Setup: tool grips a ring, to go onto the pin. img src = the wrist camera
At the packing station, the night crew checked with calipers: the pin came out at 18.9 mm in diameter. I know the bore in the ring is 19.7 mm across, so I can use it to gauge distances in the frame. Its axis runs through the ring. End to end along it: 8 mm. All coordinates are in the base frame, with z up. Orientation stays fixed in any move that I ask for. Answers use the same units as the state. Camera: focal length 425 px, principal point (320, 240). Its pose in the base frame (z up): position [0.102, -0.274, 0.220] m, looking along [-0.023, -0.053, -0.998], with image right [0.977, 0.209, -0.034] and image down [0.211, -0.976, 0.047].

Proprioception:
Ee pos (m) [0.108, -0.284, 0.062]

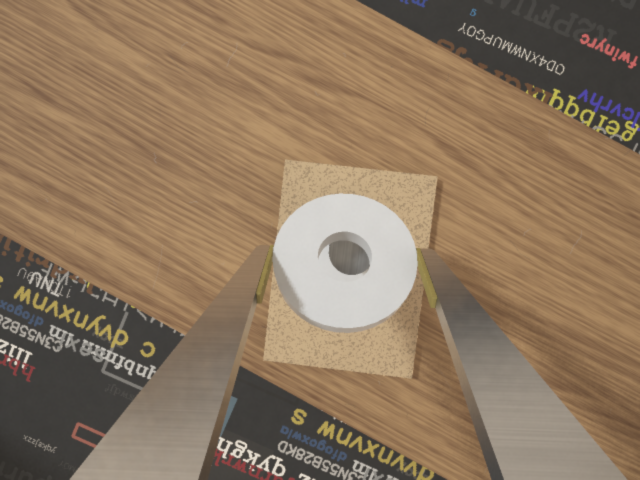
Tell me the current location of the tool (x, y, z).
[0.108, -0.284, 0.062]
